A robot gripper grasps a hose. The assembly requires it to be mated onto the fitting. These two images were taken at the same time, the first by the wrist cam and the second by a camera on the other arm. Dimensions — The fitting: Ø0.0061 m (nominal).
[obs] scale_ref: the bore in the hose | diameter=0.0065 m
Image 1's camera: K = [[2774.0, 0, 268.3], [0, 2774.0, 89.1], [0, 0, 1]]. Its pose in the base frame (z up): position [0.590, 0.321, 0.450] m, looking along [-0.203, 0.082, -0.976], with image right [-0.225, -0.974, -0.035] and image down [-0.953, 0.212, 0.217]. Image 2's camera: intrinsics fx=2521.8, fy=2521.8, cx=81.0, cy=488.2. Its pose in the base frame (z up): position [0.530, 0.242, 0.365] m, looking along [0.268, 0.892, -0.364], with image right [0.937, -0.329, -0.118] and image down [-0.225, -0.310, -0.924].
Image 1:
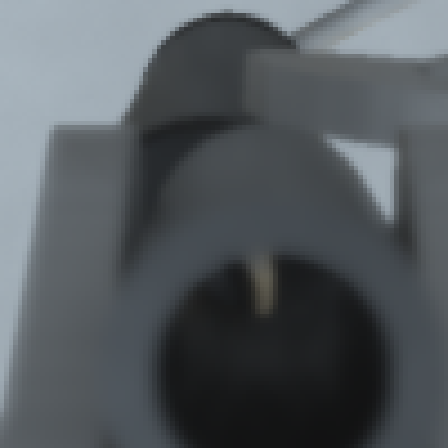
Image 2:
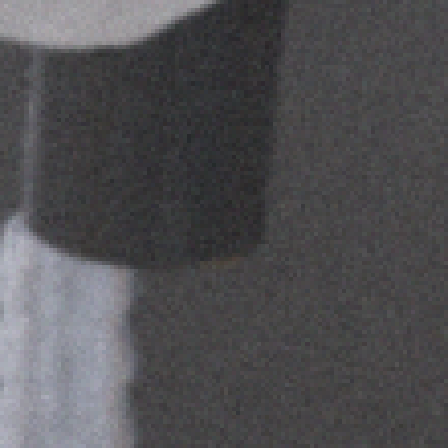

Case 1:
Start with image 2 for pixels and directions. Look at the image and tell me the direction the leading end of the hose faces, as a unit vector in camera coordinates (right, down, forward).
[-0.07, 0.92, 0.39]

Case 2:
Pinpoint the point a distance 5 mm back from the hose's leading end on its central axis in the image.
(152, 108)

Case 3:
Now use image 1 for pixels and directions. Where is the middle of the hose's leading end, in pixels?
(265, 236)

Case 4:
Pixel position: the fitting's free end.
(201, 298)

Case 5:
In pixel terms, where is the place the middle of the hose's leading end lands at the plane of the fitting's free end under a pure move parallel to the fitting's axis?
(265, 235)

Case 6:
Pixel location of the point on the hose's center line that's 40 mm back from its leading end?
(273, 368)

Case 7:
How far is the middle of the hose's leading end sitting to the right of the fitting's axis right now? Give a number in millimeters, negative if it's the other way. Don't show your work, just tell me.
2.7

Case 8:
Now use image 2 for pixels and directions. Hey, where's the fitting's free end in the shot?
(66, 224)

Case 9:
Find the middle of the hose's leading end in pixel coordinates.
(142, 234)

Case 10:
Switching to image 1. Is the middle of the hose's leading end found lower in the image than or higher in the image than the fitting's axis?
higher

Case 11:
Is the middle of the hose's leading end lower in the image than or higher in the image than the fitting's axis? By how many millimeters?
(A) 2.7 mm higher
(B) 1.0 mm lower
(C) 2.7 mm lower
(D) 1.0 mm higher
A

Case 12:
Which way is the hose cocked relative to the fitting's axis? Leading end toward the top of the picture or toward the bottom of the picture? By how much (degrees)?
down, 3°

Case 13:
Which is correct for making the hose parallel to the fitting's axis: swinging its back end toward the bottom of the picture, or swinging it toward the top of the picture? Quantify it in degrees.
down, 3°

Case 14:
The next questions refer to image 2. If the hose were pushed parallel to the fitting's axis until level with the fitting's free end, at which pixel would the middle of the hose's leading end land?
(142, 243)

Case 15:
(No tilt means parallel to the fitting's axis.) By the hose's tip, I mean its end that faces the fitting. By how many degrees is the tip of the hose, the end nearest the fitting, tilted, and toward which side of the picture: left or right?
3° to the left

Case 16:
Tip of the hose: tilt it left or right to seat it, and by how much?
Right by 3°

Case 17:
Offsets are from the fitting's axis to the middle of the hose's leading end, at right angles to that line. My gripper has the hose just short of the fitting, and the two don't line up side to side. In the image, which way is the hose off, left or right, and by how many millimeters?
Right, 3.0 mm

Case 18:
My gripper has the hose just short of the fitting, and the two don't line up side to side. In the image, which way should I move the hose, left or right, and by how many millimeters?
Left, 3.0 mm
